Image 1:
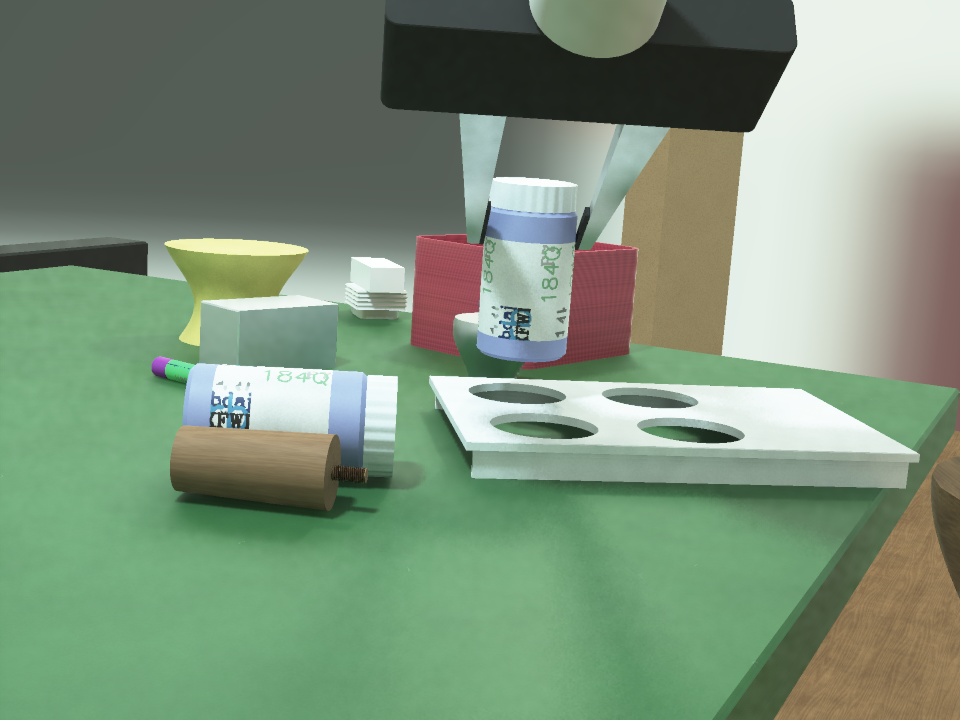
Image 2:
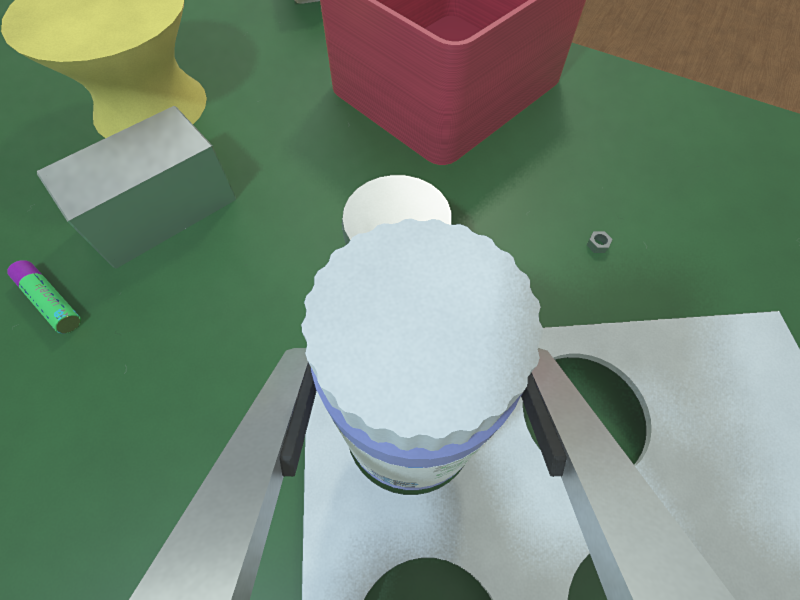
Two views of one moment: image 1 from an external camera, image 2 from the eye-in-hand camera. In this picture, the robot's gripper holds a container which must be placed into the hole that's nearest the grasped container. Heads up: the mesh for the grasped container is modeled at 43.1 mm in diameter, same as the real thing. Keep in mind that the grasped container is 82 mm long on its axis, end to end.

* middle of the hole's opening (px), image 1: (517, 393)
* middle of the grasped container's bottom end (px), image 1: (521, 352)
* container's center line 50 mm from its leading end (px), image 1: (528, 249)
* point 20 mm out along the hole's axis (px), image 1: (520, 352)
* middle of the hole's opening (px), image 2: (410, 426)
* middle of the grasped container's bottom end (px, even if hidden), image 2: (411, 420)
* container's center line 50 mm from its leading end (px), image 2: (416, 373)
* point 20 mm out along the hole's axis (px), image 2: (411, 411)
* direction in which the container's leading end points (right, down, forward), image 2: [0.00, 0.45, 0.89]
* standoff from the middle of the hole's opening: 21 mm
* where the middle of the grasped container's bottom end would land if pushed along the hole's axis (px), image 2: (410, 434)
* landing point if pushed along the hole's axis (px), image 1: (517, 394)
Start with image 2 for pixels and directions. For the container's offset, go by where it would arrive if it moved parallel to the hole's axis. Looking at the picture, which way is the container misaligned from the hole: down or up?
Down
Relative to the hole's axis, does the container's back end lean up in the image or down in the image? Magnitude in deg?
down, 2 degrees
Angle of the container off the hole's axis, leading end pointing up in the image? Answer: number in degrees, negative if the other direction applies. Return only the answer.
2
